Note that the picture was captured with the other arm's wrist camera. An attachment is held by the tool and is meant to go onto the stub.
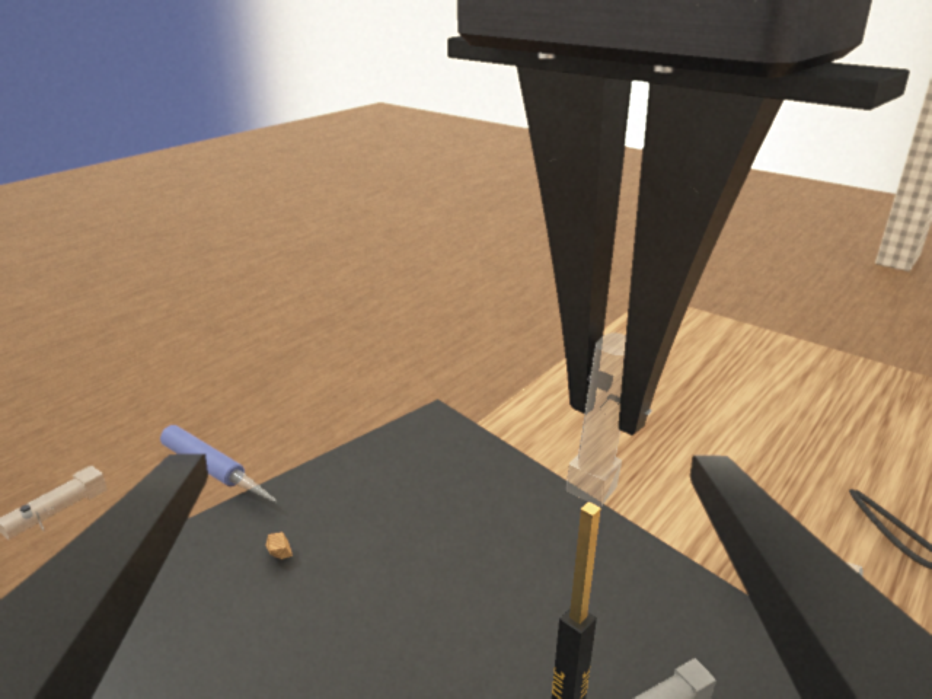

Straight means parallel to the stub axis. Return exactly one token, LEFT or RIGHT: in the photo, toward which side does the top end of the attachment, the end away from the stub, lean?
RIGHT

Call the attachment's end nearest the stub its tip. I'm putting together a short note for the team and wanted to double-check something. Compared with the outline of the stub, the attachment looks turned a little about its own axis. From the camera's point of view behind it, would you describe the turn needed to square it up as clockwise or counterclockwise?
Clockwise

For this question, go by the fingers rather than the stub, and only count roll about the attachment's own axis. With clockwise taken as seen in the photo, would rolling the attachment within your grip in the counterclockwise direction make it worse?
Yes

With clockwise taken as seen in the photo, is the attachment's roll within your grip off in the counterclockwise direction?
Yes

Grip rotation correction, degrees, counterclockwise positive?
-7°
